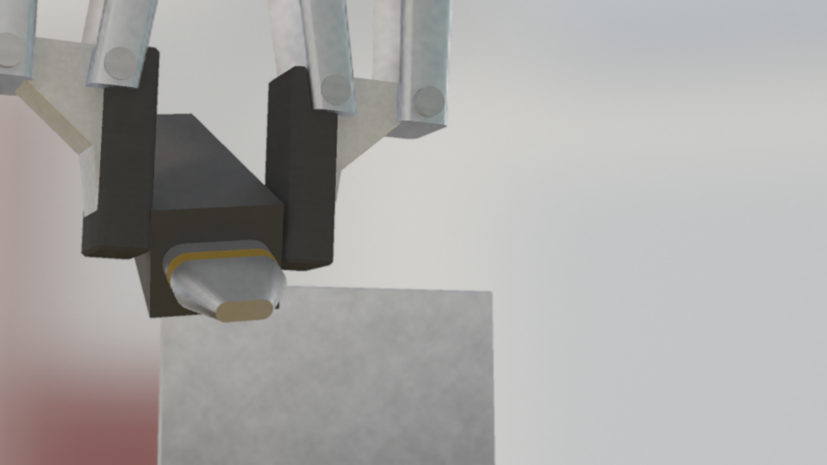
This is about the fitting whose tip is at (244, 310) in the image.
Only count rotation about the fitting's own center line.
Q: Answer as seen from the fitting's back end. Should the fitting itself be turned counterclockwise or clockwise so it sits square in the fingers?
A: counterclockwise

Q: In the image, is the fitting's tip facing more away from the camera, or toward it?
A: toward
